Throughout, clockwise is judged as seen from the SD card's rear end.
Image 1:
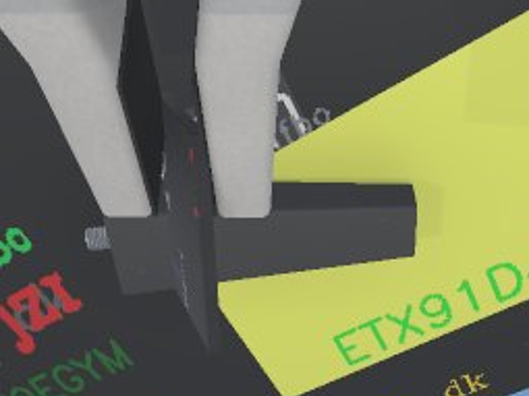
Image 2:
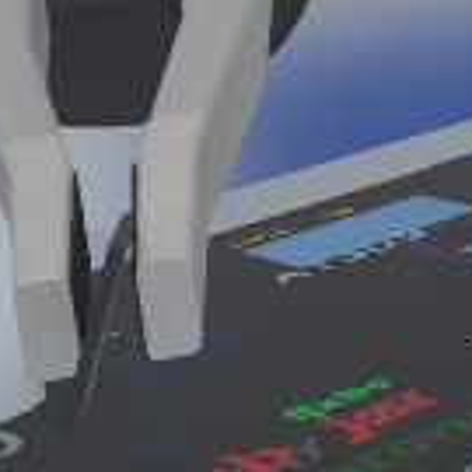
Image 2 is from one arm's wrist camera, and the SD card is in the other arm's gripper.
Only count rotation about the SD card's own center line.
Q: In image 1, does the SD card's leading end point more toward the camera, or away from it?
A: away
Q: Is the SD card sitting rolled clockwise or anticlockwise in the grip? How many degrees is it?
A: anticlockwise, 20.5 degrees
